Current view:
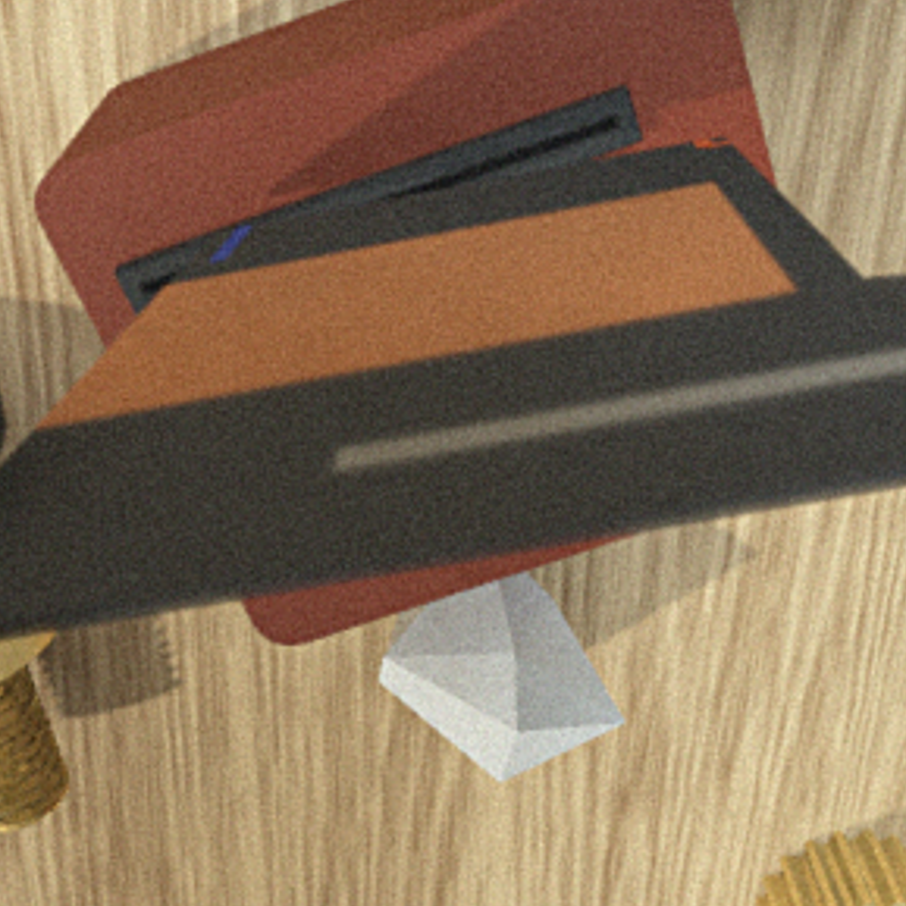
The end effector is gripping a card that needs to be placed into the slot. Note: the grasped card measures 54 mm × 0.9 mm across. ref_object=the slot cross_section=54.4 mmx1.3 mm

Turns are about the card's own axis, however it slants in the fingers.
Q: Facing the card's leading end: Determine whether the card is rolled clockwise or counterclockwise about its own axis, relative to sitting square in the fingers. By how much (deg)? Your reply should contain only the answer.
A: 8° clockwise
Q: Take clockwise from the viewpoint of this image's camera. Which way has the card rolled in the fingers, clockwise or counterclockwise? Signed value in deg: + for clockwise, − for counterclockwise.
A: -8
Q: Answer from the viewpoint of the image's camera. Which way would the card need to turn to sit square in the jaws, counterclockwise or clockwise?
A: clockwise
